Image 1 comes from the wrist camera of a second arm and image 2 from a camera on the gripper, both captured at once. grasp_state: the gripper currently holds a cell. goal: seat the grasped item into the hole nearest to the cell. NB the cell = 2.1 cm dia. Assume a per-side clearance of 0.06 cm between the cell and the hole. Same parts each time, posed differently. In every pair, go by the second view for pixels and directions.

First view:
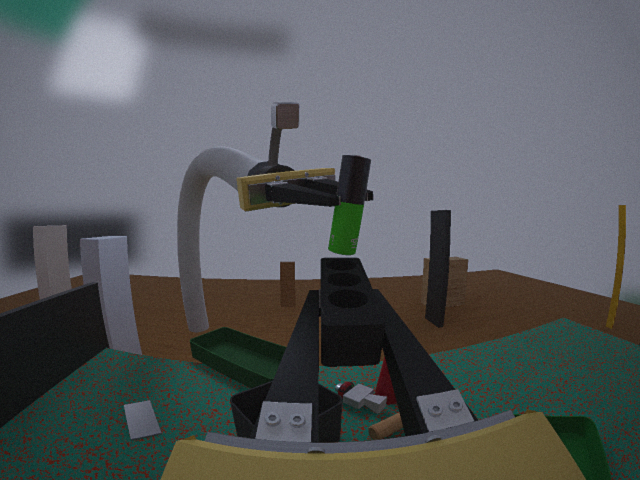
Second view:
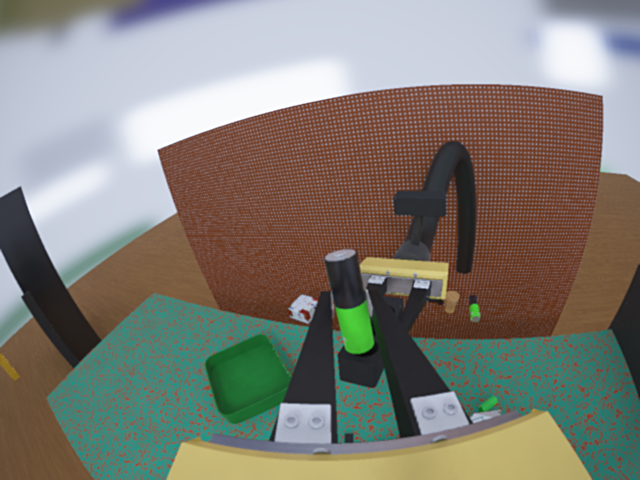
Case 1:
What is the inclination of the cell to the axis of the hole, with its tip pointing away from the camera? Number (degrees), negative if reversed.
-2
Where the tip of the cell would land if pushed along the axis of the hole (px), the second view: (359, 353)
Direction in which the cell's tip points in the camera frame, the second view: [0.23, 0.95, 0.22]

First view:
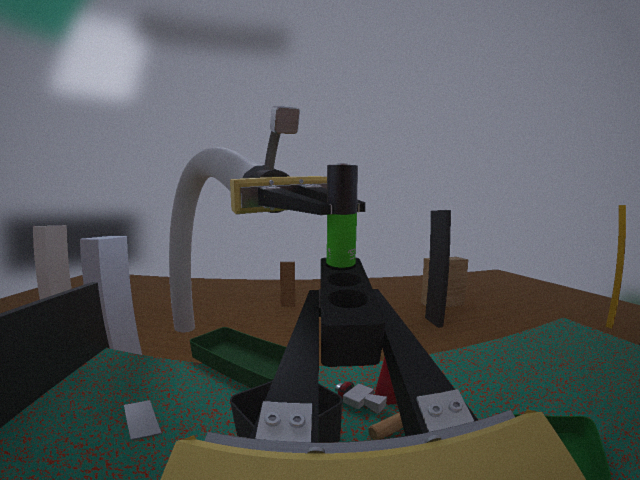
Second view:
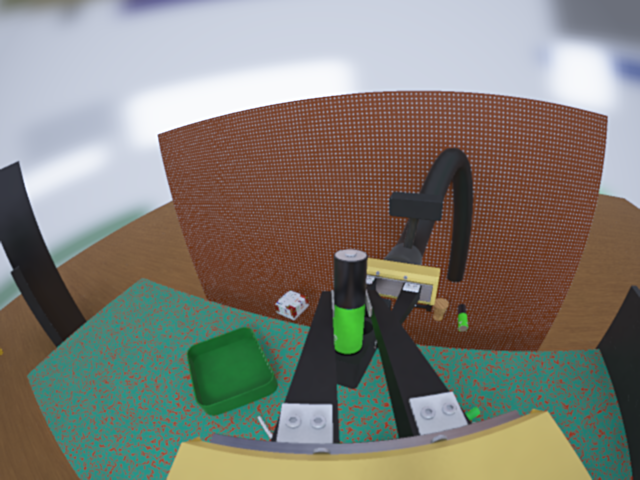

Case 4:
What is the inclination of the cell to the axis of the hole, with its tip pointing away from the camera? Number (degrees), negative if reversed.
0
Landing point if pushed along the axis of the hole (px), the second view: (347, 346)
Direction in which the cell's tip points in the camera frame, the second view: [0.01, 0.96, 0.28]

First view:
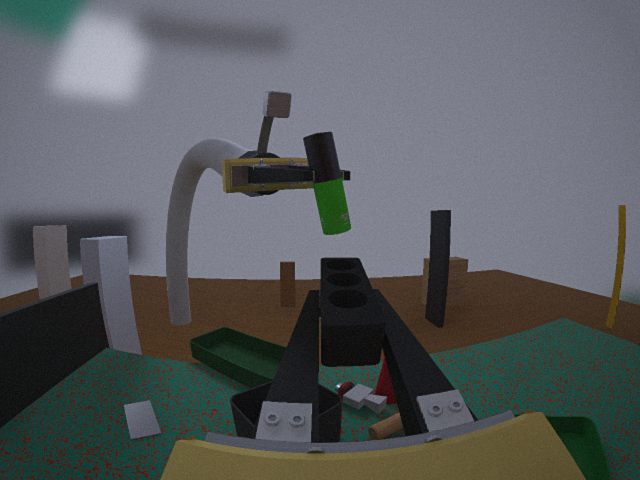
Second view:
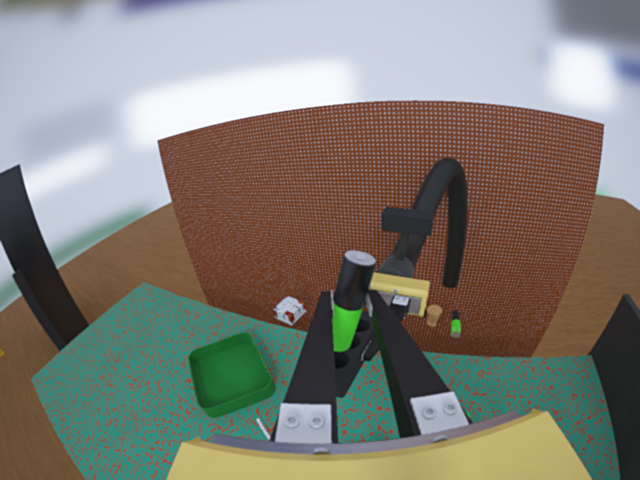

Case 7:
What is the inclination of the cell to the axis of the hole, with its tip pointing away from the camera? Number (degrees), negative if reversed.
4
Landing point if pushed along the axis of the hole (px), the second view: (335, 364)
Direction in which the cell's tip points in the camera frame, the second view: [-0.18, 0.92, 0.35]

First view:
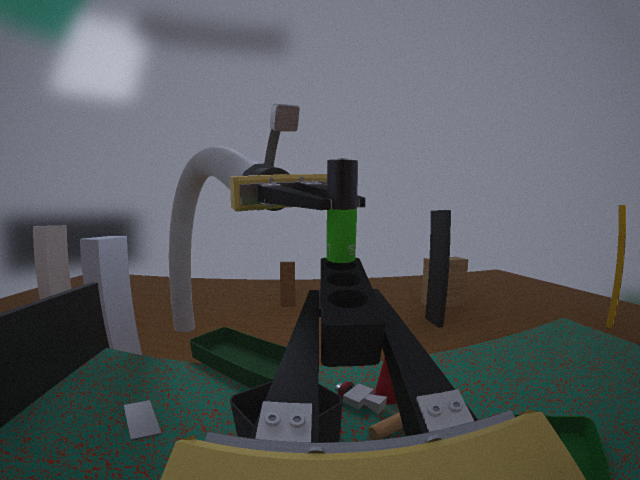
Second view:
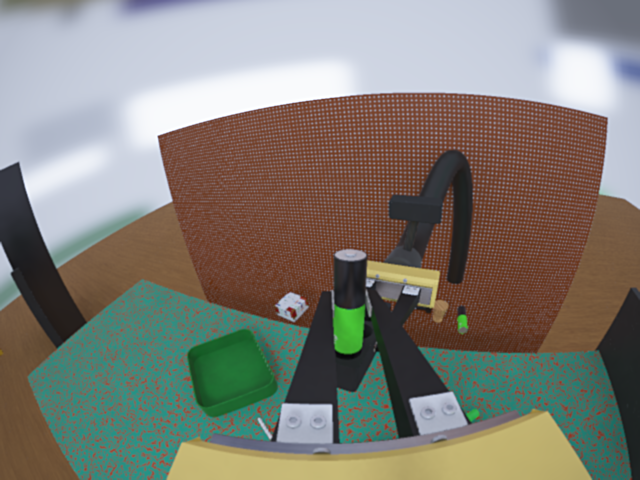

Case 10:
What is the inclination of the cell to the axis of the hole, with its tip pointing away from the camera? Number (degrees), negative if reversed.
0
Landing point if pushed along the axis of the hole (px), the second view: (347, 349)
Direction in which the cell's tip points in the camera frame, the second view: [0.02, 0.96, 0.27]

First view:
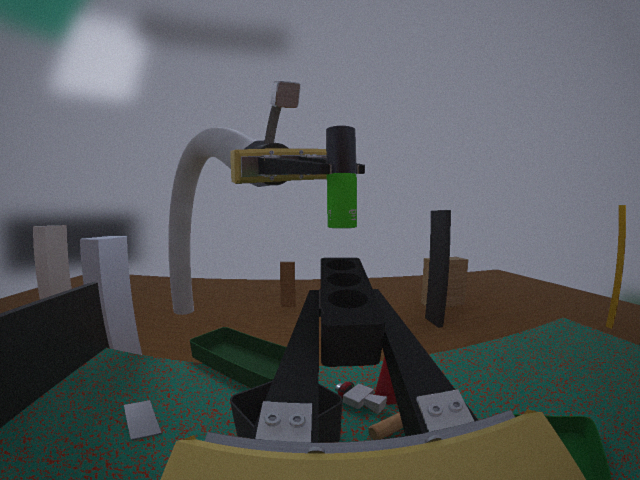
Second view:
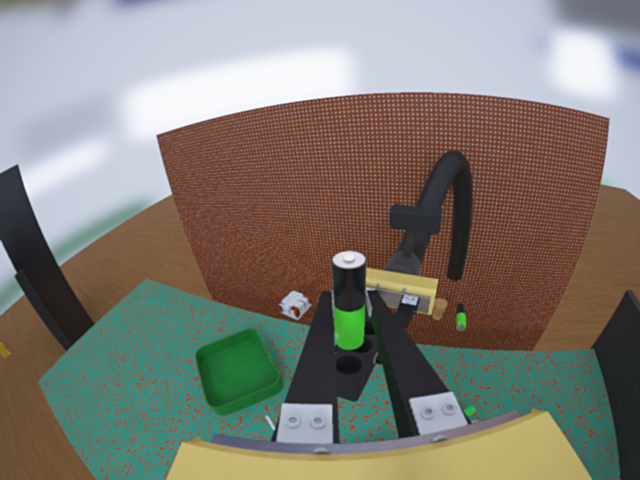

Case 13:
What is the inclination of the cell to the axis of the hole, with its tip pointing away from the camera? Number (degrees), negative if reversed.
6
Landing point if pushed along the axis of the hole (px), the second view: (348, 364)
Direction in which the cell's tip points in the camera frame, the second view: [0.07, 0.91, 0.42]
